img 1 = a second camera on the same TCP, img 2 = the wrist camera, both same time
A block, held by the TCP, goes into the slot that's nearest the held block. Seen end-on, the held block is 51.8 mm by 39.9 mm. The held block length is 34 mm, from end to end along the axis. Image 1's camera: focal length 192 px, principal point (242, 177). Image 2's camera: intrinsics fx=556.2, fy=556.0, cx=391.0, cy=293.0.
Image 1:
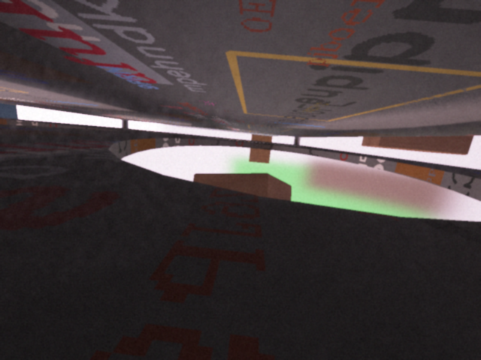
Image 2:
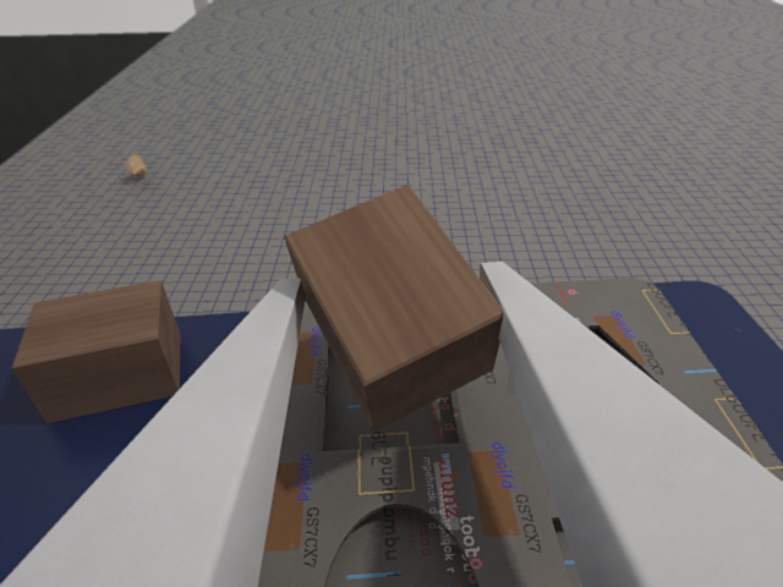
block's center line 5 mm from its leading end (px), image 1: (248, 188)
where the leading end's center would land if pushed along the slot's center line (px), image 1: (252, 144)
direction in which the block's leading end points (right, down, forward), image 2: [0.05, 0.54, 0.84]
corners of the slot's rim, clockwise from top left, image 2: (328, 330), (438, 324), (459, 441), (322, 449)
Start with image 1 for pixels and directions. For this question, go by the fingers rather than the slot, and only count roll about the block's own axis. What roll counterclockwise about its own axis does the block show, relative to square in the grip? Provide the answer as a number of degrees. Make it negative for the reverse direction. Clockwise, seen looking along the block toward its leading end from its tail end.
23.8
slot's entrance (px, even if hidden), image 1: (257, 144)
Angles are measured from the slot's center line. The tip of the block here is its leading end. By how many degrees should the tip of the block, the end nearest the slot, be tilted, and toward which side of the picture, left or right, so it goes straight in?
2.7° to the right
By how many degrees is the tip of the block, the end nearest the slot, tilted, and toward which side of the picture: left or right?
2.7° to the left
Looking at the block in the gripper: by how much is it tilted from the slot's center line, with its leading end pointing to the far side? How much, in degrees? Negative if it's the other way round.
18.7
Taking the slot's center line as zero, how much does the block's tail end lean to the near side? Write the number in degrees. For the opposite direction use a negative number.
18.7
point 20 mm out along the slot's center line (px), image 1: (254, 179)
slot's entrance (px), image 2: (387, 380)
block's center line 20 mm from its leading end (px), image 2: (391, 299)
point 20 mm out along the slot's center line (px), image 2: (385, 336)
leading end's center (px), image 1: (249, 179)
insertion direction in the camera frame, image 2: [0.02, 0.79, 0.62]
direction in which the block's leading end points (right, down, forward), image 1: [0.07, -0.99, 0.12]
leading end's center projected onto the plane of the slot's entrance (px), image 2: (395, 379)
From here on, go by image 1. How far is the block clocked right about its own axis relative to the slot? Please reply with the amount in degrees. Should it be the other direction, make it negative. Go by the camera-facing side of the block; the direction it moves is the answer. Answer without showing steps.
-23.8
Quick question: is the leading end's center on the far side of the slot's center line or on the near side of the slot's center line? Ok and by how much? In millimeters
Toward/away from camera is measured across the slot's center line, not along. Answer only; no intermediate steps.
far side, 0.2 mm
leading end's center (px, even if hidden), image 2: (394, 333)
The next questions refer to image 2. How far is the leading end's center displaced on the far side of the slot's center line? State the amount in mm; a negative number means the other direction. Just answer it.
0.4
